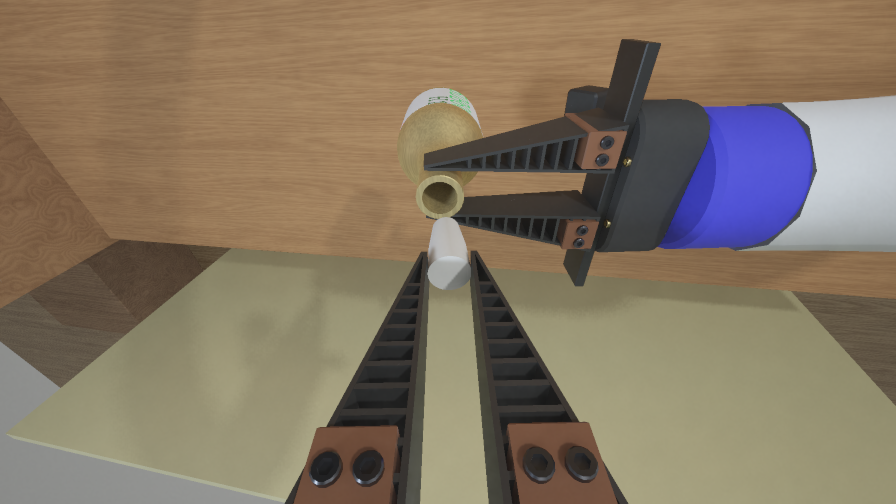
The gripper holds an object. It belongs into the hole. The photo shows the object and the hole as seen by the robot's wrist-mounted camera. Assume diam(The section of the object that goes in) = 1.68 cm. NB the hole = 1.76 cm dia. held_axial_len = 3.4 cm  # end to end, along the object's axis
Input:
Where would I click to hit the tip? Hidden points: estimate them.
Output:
(445, 228)

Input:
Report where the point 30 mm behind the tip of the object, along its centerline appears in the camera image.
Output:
(449, 267)

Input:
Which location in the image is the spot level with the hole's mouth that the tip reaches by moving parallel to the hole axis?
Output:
(445, 217)

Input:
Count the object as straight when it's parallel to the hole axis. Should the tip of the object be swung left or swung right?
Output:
It should be swung right.

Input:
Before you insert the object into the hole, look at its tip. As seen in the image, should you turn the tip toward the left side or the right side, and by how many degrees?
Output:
The right side, 2 degrees

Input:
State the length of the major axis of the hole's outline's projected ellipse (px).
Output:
36 px

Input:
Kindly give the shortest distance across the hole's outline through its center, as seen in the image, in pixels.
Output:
32 px

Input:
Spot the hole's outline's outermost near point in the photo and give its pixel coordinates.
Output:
(439, 181)

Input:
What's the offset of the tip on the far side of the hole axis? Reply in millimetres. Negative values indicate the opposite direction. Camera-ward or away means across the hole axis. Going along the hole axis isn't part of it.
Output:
10.8

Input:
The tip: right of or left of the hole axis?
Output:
right

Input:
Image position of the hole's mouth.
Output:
(439, 198)

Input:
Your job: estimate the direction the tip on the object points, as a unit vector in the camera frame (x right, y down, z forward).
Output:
[-0.05, -0.59, 0.81]
